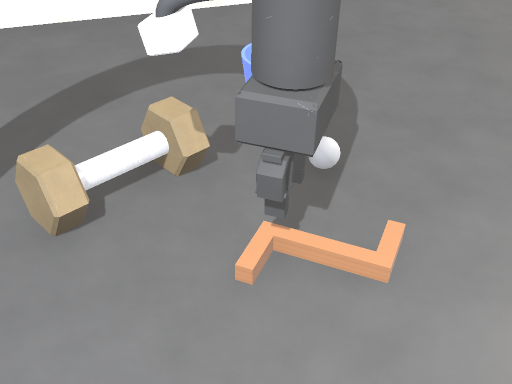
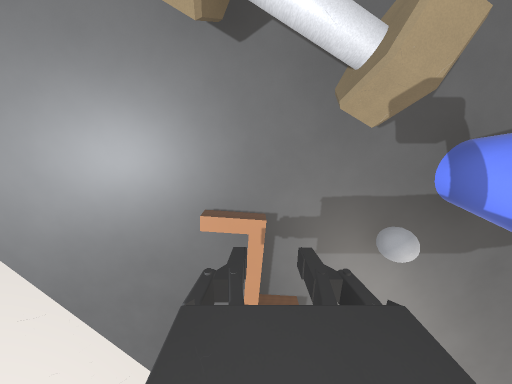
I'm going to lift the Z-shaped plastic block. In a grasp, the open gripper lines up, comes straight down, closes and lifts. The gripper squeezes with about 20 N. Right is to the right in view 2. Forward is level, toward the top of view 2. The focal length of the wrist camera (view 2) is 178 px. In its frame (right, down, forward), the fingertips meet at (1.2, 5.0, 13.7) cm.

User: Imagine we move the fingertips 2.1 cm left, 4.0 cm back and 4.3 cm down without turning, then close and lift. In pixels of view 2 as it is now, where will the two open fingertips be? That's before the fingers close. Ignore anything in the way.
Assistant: (229, 265) and (266, 265)

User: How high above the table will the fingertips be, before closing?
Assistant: 0.2 cm

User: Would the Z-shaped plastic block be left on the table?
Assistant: No

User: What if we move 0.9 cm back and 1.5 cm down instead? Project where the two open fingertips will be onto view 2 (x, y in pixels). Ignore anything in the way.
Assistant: (247, 255) and (292, 255)

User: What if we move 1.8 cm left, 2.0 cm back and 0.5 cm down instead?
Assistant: (225, 273) and (272, 273)

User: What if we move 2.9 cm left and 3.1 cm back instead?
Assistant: (211, 289) and (259, 290)
